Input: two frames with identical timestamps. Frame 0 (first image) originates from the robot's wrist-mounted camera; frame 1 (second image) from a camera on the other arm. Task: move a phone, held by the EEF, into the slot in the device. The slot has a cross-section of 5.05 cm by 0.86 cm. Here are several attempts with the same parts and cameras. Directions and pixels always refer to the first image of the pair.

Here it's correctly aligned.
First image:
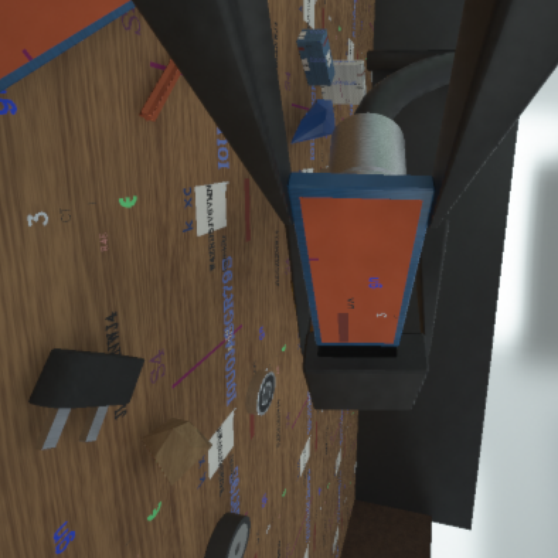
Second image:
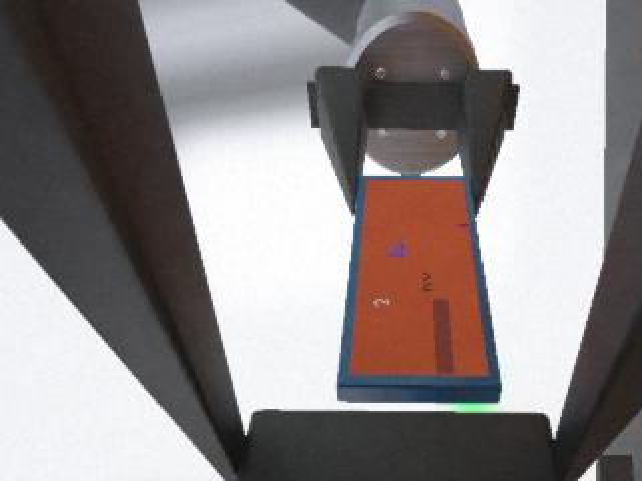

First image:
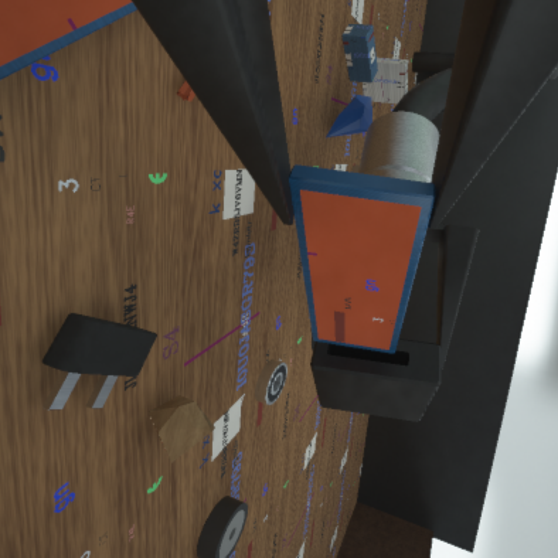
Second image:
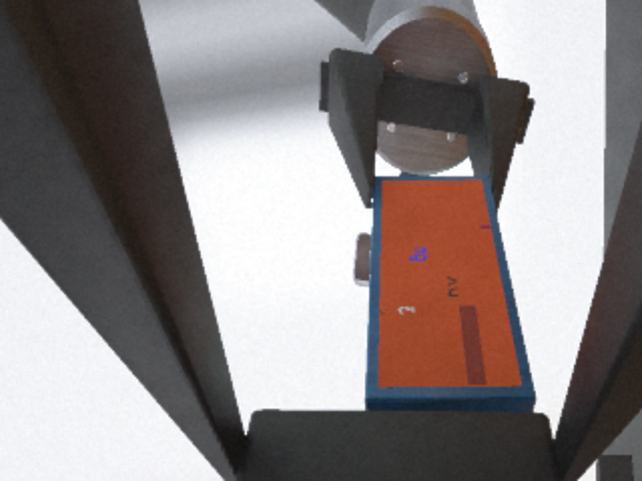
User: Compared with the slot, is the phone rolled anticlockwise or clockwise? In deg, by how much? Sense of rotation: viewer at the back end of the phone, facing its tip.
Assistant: Clockwise, 1°

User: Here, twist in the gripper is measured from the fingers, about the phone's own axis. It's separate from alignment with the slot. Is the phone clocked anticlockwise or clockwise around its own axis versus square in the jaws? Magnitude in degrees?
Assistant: Clockwise, 8°

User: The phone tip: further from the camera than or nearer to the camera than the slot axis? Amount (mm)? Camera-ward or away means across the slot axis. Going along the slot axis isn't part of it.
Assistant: Further, 2.9 mm

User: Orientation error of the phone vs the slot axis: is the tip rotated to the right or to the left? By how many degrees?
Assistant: Left, 1°

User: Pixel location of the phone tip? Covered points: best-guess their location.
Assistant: x=354, y=341

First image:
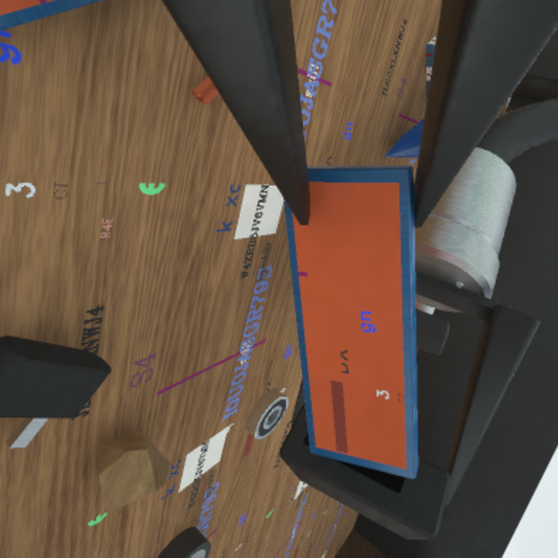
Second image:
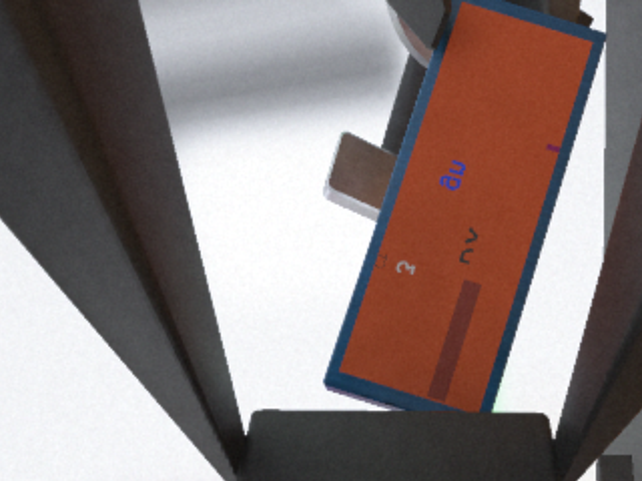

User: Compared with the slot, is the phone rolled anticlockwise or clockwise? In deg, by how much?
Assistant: Anticlockwise, 5°

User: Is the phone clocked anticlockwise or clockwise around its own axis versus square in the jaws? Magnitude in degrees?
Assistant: Clockwise, 19°

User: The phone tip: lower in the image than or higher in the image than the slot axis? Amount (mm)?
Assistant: Lower, 2.0 mm

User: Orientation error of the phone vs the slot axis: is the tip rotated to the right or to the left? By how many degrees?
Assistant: Right, 4°

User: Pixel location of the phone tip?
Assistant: x=362, y=459

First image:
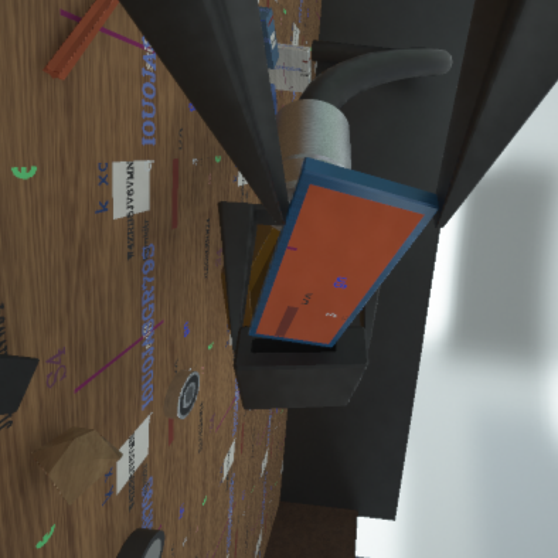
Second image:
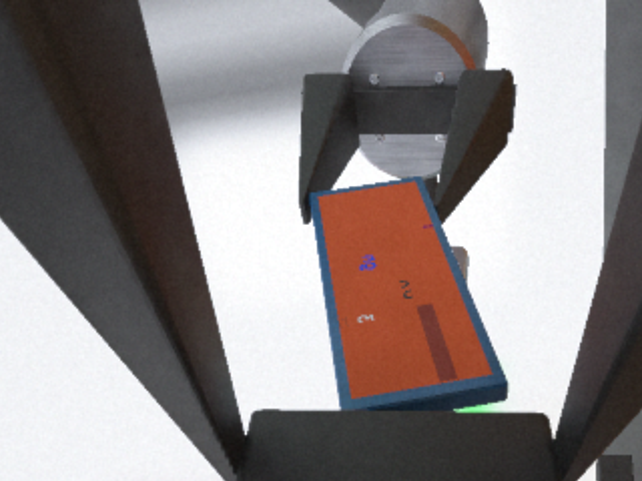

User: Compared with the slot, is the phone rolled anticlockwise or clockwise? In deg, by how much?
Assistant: Clockwise, 5°

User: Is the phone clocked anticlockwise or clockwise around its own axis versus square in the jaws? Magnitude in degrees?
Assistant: 0°

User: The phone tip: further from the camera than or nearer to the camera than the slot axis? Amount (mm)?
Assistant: Further, 1.6 mm

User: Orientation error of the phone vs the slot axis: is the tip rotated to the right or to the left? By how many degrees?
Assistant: Left, 10°

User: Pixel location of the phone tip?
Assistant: x=292, y=335

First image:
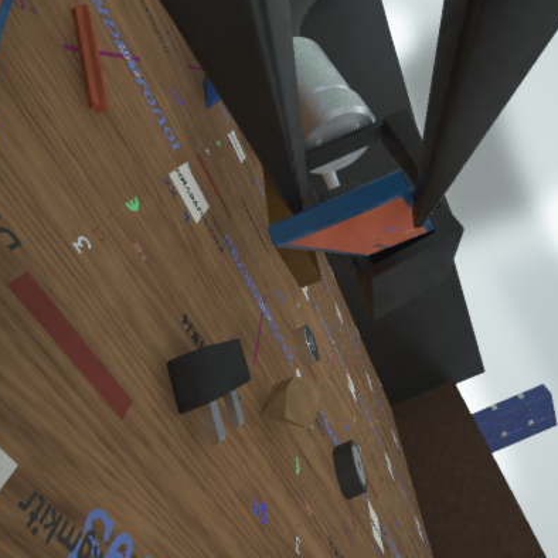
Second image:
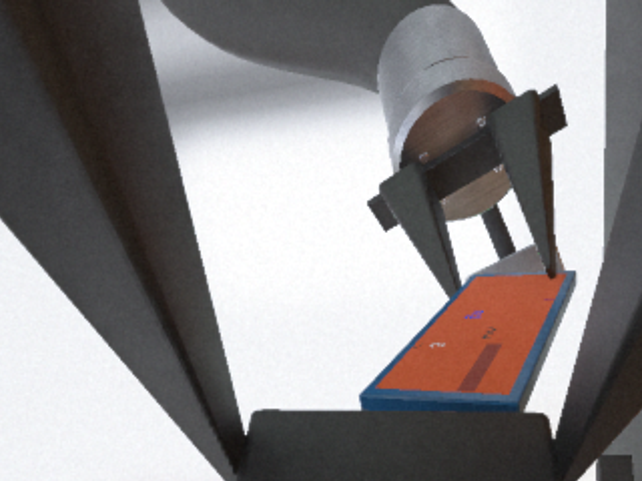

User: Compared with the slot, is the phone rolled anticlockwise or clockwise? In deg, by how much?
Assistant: Clockwise, 12°

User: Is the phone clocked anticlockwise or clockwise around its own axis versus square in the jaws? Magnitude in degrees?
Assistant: Anticlockwise, 22°

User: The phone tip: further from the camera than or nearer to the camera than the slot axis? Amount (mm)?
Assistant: Nearer, 2.2 mm

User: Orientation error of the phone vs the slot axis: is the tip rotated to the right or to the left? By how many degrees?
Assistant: Right, 8°

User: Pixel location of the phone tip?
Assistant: x=396, y=238
